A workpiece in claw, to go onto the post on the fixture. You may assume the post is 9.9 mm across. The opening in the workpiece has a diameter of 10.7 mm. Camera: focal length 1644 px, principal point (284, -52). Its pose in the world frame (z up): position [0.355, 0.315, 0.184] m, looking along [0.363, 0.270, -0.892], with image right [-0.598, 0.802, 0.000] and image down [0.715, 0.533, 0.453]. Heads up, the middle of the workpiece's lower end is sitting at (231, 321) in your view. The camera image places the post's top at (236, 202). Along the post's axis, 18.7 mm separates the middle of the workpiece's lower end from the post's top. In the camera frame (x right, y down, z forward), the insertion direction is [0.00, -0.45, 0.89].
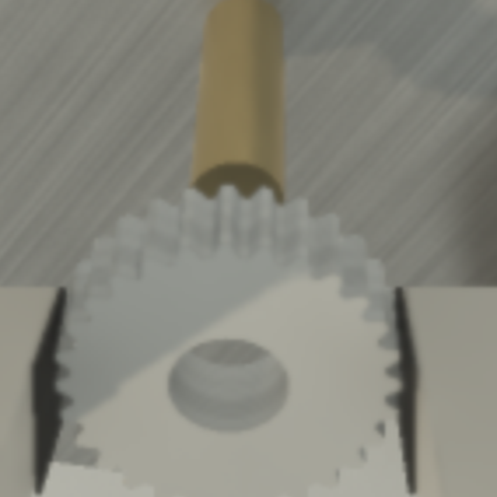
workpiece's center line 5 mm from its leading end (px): (229, 357)
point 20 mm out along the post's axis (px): (230, 330)
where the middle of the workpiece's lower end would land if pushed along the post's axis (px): (236, 202)
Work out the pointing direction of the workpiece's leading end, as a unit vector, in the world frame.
[0.00, 0.00, -1.00]
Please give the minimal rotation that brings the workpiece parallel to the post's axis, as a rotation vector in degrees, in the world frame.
[0, 0, 0]
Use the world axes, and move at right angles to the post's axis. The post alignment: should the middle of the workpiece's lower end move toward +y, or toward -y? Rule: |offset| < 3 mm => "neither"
neither
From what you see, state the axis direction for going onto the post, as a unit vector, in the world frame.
[0.00, 0.00, -1.00]
